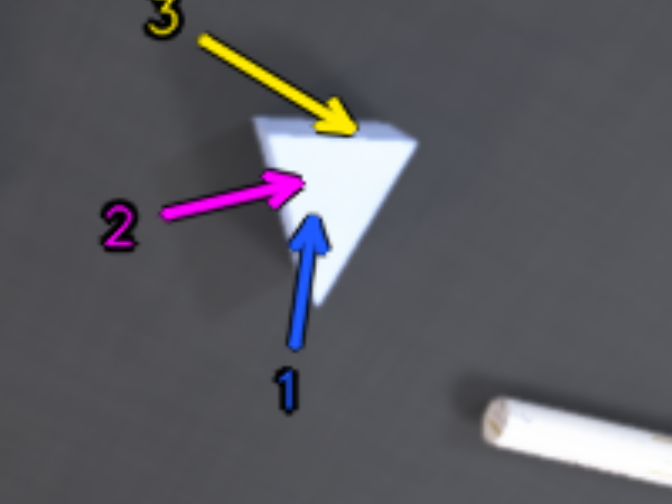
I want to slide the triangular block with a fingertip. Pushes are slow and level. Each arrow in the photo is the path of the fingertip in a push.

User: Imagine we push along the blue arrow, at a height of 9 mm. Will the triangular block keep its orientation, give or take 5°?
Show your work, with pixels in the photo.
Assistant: The push goes from (294, 344) to (312, 221).
In the photo, it goes mostly up.
The center of mass is at (322, 185). Projected to the push's height, it's at (318, 180).
The push's line passes through the center of mass.
Pushing up, through the center of mass, slides it with almost no turn.
Answer: Yes
